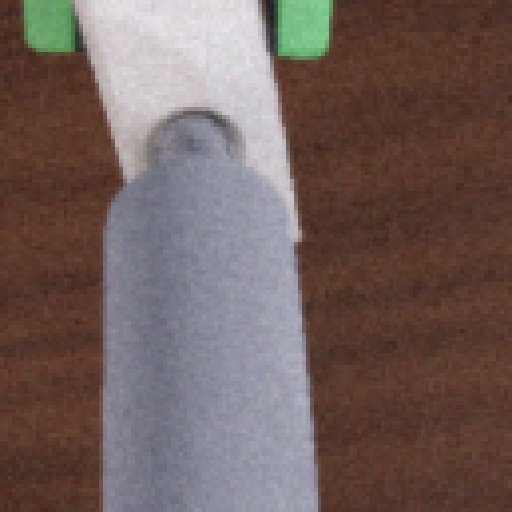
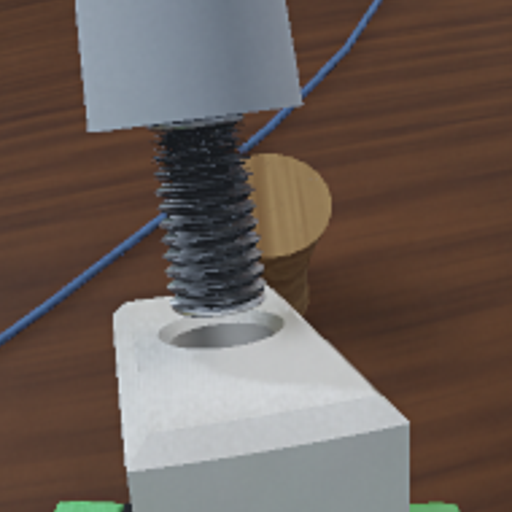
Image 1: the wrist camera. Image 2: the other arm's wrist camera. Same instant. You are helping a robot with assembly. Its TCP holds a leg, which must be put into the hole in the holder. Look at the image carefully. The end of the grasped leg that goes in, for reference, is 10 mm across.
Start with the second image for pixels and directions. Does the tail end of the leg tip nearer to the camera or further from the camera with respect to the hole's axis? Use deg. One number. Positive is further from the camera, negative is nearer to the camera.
0
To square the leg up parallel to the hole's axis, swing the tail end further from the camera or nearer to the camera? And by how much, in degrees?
0°
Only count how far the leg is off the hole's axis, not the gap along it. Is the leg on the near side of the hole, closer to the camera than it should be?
Yes
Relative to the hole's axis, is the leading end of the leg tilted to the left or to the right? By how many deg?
right, 1°
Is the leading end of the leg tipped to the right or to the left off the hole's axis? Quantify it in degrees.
right, 1°
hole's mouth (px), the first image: (195,151)
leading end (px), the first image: (194,148)
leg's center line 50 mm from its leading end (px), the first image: (207,435)
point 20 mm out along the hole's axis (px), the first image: (197,241)
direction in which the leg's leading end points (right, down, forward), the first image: [0.05, -0.65, 0.76]
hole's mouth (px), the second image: (221,327)
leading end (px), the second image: (219,304)
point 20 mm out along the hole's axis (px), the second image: (200,136)
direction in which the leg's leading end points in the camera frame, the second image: [0.13, 0.98, 0.17]
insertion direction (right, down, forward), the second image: [0.12, 0.98, 0.17]
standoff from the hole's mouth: 3.2 mm
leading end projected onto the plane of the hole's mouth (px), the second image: (222,334)
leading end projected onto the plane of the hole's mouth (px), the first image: (194,135)
